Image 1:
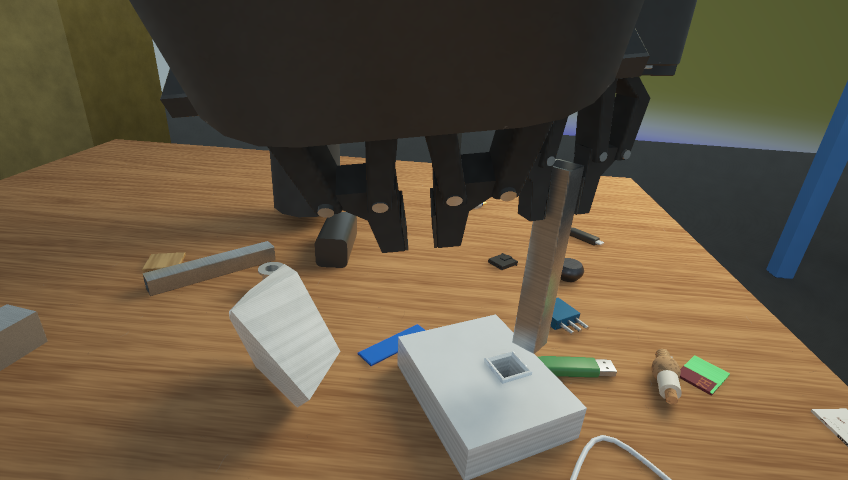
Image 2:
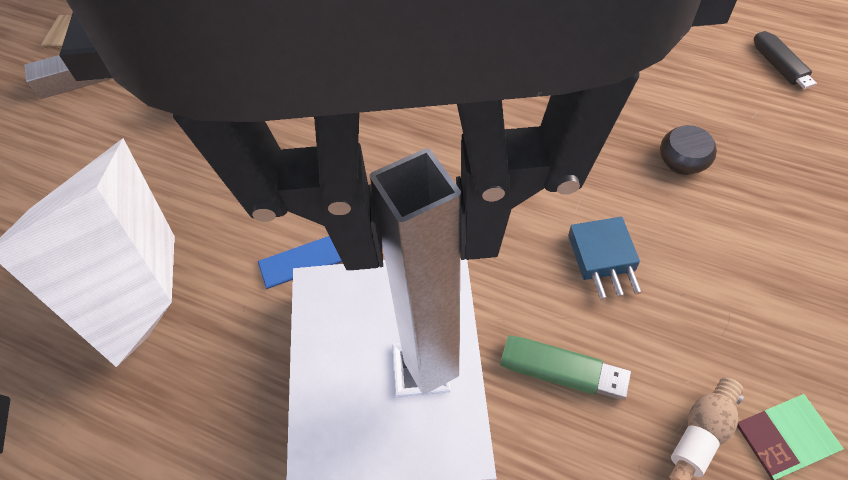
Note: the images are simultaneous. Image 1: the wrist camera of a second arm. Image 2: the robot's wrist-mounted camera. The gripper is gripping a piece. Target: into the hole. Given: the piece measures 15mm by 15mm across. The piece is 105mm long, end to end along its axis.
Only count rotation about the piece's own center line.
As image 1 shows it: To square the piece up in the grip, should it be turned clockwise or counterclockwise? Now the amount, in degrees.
24° clockwise
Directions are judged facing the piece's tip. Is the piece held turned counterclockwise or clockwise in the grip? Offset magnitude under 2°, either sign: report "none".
clockwise
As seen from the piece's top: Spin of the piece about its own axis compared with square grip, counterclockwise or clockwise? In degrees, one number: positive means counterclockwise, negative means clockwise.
24
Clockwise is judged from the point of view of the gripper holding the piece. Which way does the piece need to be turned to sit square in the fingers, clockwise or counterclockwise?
clockwise
